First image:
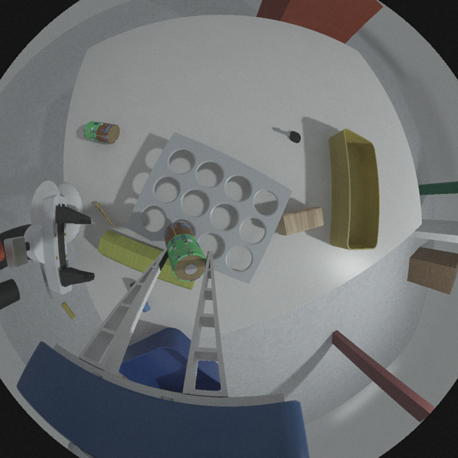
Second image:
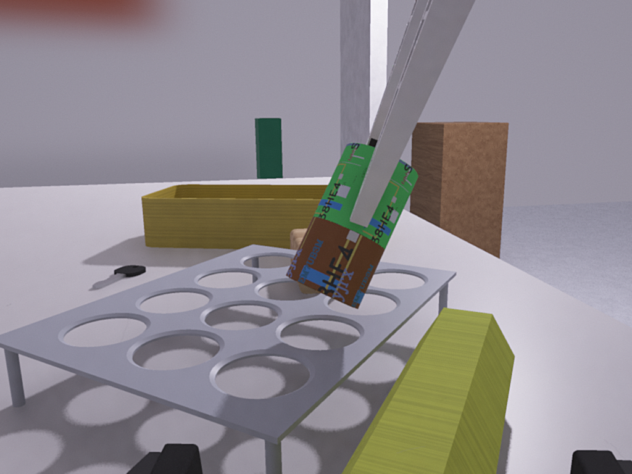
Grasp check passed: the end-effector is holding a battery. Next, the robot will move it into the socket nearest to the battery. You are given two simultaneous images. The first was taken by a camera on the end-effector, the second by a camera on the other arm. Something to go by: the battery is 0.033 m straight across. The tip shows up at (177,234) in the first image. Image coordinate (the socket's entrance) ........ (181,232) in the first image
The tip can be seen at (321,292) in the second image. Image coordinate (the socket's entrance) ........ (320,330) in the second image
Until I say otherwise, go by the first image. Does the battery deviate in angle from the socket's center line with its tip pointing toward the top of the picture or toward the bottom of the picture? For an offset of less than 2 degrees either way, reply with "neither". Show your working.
Tip at (177,234)
50 mm back along its center line: (187,261)
If it were straight, that would be at (168,240)
The difference has a component of 22.3 px toward the bottom of the picture
At about 1.09 px/mm, that's 22.3 / 1.09 = 20.5 mm
Its rear end leans asin(20.5 / 50) = 24° that way, so its tip points toward the top of the picture
Answer: Up
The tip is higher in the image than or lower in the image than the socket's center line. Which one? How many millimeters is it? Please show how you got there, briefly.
Tip at (177,234), socket at (181,232)
Gap along the axis ≈ 17.7 mm
Pushed straight in, it lands at (179,233)
Its miss has a component of 0.7 px toward the bottom of the picture
Scale that way ≈ 0.79 px/mm
Offset = 0.7 / 0.79 = 0.9 mm
Answer: 0.9 mm lower
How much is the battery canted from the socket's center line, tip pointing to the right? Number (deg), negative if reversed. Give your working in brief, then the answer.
Tip at (177,234)
50 mm back along its center line: (187,261)
If it were straight, that would be at (168,240)
The difference has a component of 16.7 px to the right
At about 1.08 px/mm, that's 16.7 / 1.08 = 15.5 mm
Its rear end leans asin(15.5 / 50) = 18° that way, so its tip points to the left
Answer: -18
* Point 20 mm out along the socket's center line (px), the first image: (178,234)
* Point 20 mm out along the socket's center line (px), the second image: (319,286)
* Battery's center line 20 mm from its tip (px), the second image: (341,249)
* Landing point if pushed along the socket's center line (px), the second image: (321,332)
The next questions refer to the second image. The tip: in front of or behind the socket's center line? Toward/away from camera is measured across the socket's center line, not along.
In front
